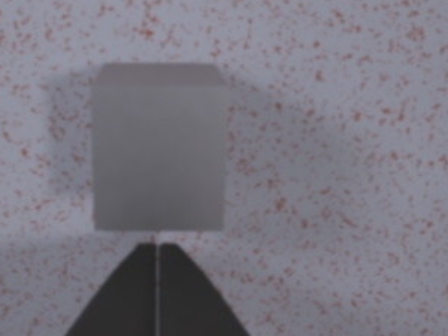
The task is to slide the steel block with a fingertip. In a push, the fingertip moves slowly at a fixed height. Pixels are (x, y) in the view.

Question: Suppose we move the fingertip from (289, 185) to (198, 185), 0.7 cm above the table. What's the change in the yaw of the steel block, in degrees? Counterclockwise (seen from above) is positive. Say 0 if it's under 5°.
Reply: -32
